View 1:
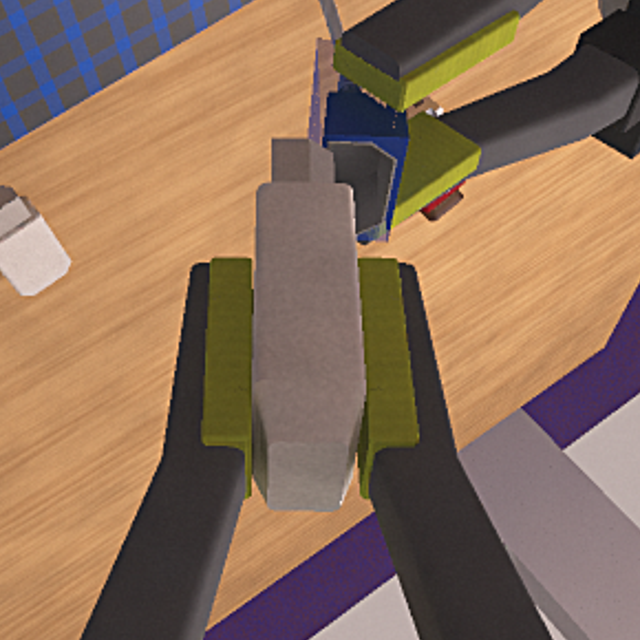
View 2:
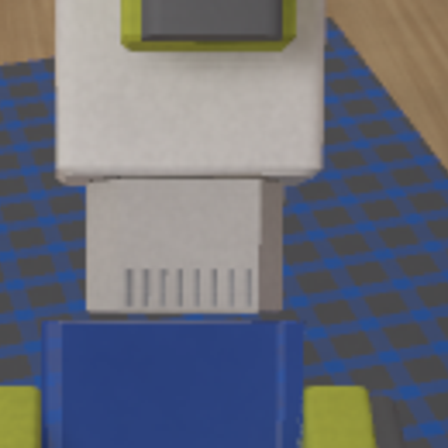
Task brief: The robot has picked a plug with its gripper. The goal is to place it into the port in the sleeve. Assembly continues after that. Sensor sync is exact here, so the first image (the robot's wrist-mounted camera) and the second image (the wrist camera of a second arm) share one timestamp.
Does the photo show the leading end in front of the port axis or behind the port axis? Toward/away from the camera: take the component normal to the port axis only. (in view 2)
Behind
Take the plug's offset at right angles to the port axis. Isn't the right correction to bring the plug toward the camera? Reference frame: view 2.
Yes
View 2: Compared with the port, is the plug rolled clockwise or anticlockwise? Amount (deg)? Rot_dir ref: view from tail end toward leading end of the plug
Anticlockwise, 2°
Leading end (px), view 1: [300, 183]
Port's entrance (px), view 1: [356, 191]
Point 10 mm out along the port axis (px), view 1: [359, 237]
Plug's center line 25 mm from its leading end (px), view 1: [303, 308]
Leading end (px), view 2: [184, 312]
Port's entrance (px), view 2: [169, 321]
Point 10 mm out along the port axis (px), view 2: [169, 205]
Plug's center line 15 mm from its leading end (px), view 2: [185, 149]
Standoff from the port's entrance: 0.7 mm
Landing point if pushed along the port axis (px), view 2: [184, 320]
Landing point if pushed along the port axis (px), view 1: [300, 180]
